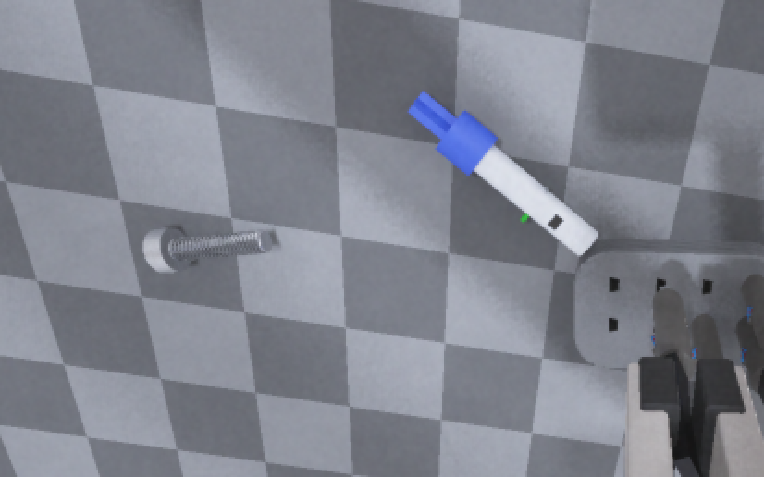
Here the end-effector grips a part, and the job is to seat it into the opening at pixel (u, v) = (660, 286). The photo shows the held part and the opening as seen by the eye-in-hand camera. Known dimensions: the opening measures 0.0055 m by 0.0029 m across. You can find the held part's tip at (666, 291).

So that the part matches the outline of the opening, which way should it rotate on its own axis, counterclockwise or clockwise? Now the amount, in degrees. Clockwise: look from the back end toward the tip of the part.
Hard to tell from this view: somewhere between 53° clockwise and 18° clockwise. I'd look again from closer, or from another side.
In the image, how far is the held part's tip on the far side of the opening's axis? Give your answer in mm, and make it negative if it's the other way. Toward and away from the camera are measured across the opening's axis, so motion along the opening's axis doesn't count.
-12.2
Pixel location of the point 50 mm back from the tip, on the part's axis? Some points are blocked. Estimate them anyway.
(678, 389)
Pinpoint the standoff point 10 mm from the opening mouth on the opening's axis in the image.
(662, 299)
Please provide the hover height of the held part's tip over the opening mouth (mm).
29.0 mm
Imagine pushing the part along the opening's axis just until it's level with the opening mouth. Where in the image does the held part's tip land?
(661, 252)
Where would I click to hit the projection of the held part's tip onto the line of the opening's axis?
(665, 327)
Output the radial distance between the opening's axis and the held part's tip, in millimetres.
12.3 mm
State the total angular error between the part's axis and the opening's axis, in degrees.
0°
